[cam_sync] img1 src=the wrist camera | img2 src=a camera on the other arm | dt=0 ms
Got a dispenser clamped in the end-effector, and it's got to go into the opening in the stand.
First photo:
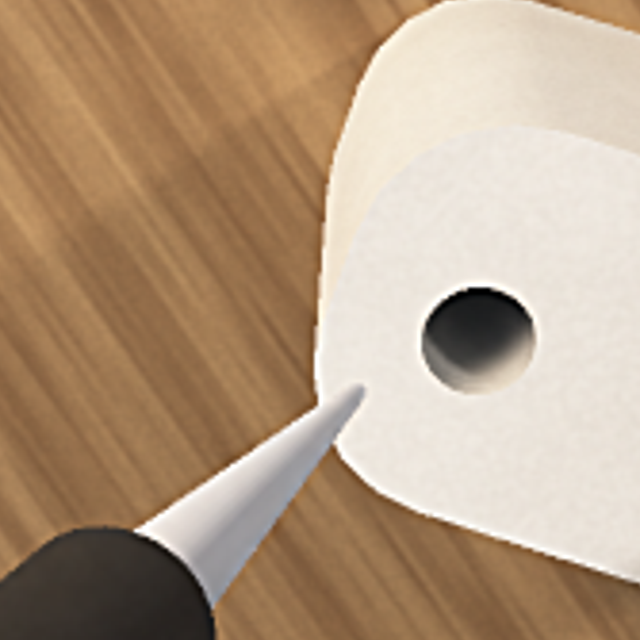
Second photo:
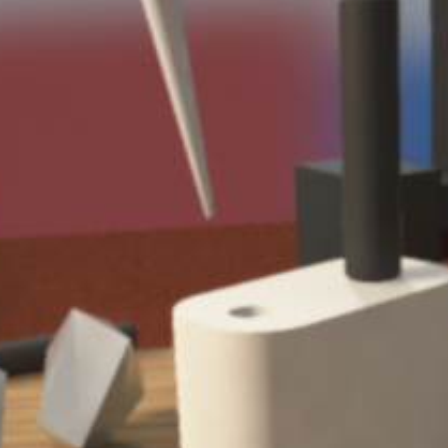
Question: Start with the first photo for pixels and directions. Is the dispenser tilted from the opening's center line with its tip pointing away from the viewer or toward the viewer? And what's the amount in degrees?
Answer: 3° away
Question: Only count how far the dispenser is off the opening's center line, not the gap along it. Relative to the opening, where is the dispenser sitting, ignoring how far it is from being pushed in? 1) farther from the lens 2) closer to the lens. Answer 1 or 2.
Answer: 2
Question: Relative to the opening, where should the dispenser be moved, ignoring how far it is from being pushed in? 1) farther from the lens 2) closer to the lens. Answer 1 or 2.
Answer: 1
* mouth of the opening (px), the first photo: [478, 341]
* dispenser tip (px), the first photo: [356, 392]
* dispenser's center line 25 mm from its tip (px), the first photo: [259, 486]
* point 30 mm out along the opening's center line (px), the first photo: [492, 459]
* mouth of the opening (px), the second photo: [249, 311]
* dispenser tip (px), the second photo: [210, 215]
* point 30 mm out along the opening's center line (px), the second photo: [243, 159]
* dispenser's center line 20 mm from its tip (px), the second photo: [187, 113]
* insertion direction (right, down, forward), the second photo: [0.05, 0.96, 0.26]
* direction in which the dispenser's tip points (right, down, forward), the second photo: [0.21, 0.88, 0.42]
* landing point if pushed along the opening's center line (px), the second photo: [216, 323]
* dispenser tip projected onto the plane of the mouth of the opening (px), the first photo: [358, 316]
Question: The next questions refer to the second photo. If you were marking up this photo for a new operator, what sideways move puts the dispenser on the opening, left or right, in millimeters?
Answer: Right, 7 mm
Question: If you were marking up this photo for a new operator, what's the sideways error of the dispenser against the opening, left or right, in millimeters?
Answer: Left, 7 mm
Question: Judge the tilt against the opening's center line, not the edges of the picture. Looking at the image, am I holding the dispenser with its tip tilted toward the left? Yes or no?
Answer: No
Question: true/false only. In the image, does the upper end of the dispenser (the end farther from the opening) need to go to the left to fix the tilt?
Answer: false
